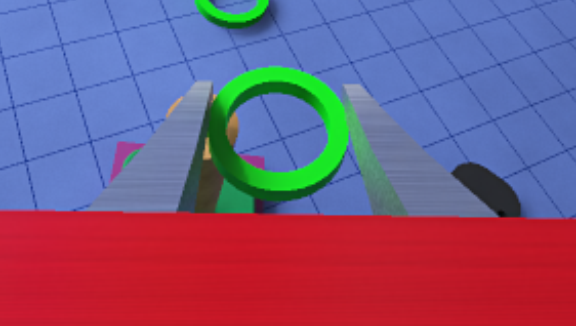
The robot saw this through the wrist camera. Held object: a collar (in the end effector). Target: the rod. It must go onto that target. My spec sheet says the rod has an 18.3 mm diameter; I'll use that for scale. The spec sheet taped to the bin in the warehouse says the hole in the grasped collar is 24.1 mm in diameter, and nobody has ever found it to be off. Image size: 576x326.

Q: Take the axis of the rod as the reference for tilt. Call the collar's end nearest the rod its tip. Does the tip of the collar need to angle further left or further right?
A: Further left

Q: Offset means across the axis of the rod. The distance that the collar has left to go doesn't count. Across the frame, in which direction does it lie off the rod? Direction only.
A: right

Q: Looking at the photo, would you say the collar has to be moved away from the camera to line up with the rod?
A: Yes

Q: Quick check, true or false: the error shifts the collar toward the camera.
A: True

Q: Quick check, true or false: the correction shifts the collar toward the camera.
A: False
